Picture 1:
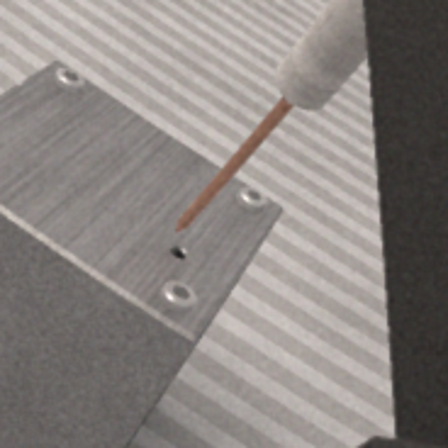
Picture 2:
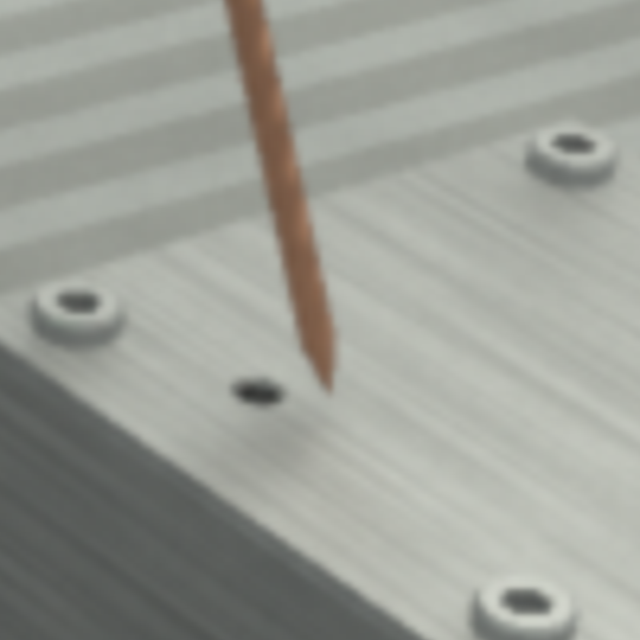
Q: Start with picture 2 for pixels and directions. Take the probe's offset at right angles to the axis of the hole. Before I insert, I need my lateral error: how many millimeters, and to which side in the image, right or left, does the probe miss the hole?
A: 3.8 mm, right
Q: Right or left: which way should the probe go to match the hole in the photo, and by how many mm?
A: Left, 3.8 mm
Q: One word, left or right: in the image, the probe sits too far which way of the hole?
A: right
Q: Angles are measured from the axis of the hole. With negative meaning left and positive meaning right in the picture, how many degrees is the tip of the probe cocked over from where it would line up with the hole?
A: 18°
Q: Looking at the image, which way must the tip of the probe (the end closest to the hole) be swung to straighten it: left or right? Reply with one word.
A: left
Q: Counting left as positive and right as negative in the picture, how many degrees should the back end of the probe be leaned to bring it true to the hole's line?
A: -18°
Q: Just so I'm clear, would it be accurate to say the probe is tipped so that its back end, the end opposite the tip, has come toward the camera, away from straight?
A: No
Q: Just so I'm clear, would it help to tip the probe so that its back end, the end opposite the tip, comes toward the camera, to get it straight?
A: Yes
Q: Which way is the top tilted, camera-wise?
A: Away from the camera.
